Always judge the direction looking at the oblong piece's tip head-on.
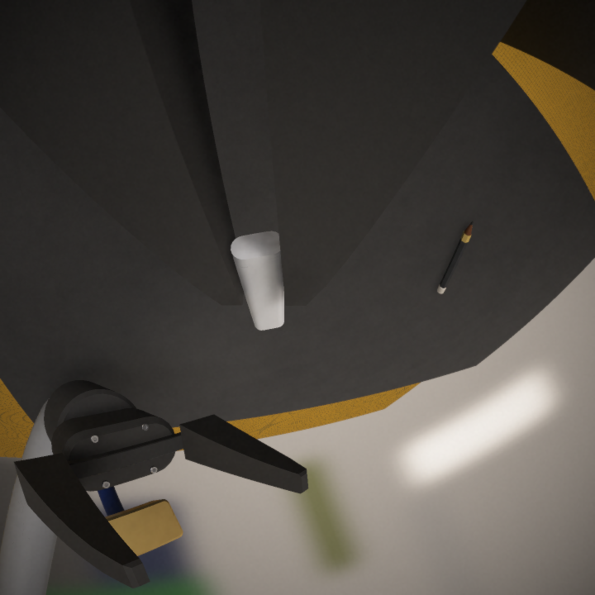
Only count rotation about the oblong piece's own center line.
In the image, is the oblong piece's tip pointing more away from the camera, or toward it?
Away
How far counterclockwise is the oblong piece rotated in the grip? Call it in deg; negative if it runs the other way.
-12
